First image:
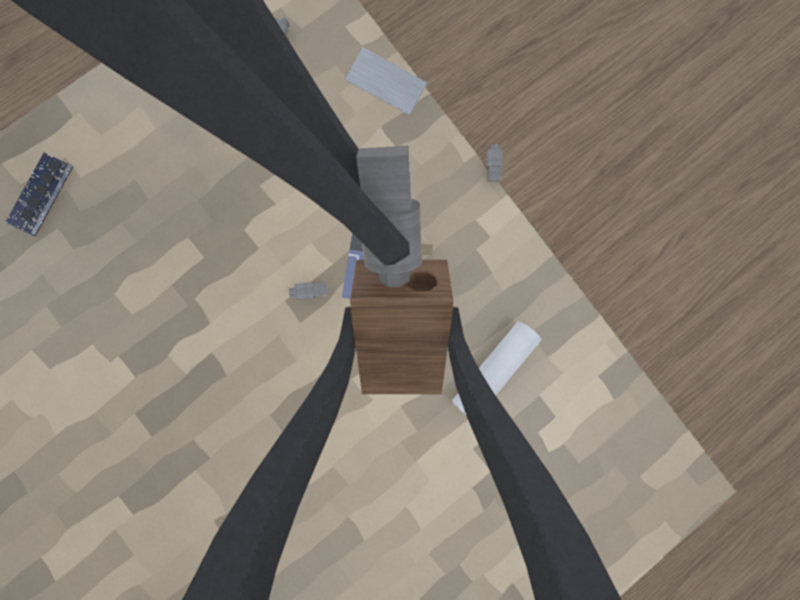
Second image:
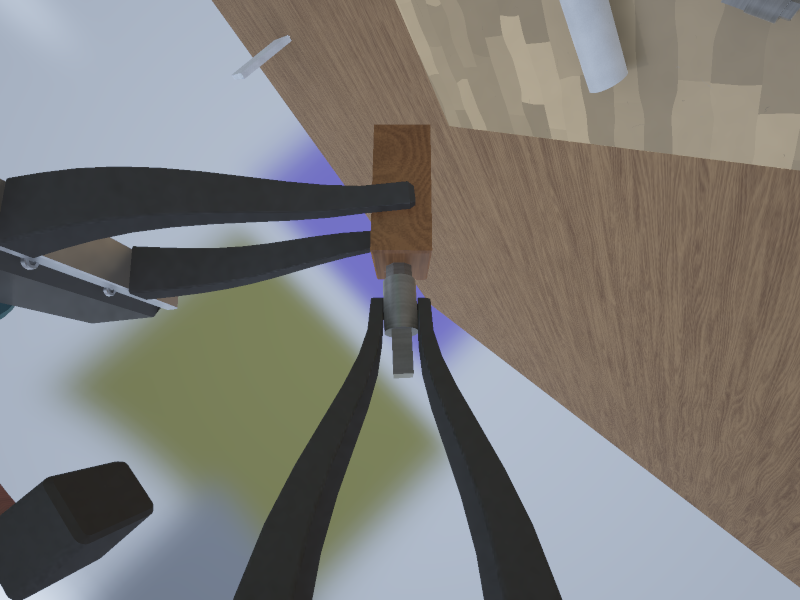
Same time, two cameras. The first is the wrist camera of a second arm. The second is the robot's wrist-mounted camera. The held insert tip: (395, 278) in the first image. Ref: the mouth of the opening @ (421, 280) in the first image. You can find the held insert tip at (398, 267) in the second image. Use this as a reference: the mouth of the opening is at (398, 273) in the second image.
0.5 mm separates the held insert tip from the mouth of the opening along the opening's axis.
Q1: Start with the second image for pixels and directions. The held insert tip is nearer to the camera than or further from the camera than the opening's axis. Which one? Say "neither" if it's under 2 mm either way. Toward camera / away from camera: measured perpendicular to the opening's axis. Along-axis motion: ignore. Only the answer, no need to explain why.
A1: nearer
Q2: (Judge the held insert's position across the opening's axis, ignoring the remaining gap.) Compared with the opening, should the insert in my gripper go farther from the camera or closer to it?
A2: It should go farther from the camera.
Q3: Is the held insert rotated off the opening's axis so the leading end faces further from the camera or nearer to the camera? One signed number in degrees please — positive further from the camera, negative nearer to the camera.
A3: 3.6
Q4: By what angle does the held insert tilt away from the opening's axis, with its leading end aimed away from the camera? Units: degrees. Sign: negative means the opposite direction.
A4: 3.6
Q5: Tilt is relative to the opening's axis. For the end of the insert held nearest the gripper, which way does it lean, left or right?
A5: right
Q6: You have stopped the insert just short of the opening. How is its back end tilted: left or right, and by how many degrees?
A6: Right, 2.8°
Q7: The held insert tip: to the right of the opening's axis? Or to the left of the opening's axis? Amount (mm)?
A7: 0 mm
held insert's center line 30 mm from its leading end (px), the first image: (386, 186)
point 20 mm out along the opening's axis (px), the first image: (423, 224)
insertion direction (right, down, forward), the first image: [0.00, 0.74, 0.67]
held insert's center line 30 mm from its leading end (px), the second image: (402, 348)
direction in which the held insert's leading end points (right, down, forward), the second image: [-0.04, -0.95, 0.31]
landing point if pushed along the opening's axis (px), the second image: (398, 265)
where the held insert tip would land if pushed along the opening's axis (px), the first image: (395, 279)
